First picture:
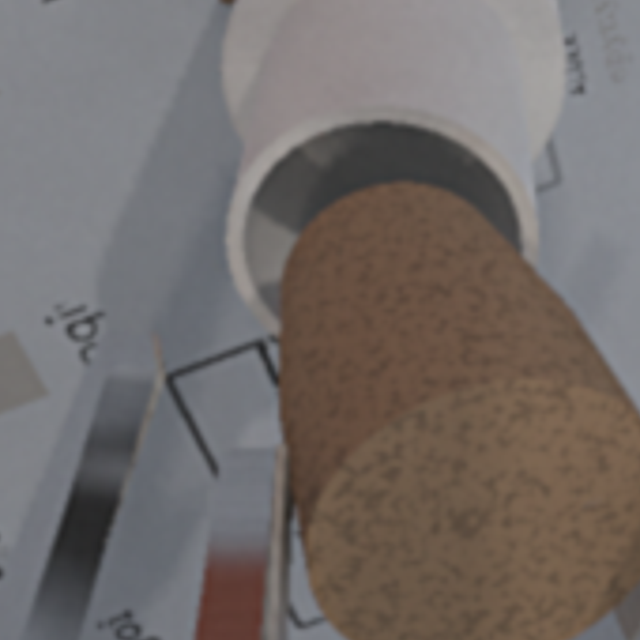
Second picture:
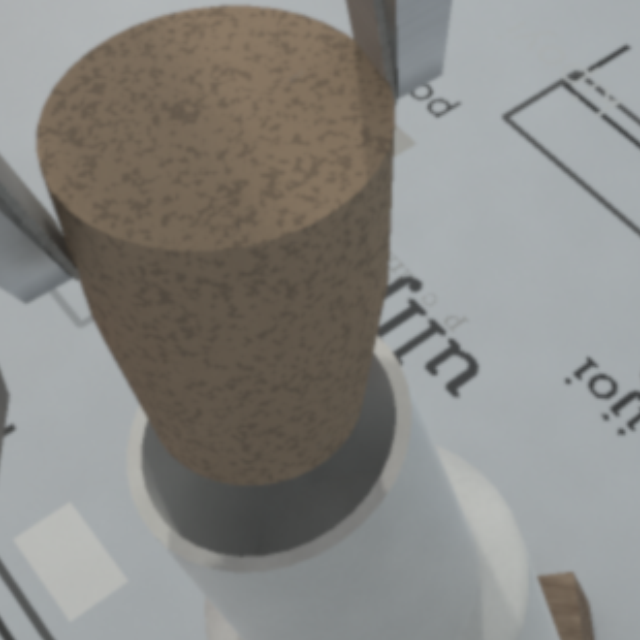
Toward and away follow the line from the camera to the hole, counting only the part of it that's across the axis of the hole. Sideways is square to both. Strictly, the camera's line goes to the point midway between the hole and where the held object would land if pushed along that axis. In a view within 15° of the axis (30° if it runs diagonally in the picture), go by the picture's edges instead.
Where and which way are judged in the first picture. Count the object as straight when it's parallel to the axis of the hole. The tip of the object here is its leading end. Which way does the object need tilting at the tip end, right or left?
Right
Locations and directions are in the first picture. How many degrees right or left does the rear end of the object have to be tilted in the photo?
13° left.
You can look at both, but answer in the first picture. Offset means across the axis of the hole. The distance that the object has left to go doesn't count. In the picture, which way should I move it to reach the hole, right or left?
left
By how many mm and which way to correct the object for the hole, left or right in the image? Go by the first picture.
1.3 mm left
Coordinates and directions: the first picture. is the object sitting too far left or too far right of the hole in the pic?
too far right
